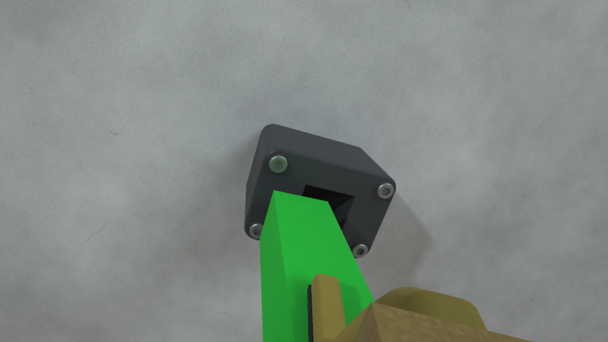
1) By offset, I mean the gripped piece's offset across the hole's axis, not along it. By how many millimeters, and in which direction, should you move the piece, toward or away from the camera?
6 mm away from the camera
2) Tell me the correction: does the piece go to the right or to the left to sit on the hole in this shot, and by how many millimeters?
To the right, 11 millimeters
